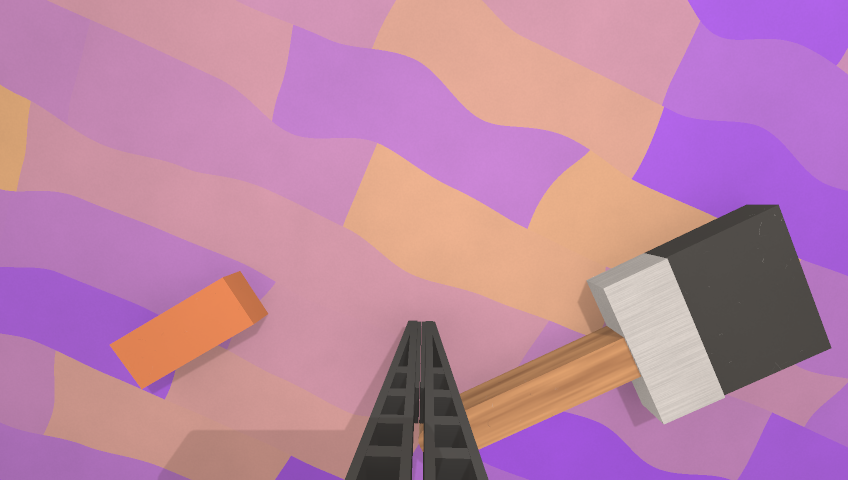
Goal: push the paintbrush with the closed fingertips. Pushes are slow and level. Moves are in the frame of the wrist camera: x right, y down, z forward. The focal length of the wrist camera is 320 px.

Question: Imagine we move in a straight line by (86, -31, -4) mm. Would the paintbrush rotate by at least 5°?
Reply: Yes.
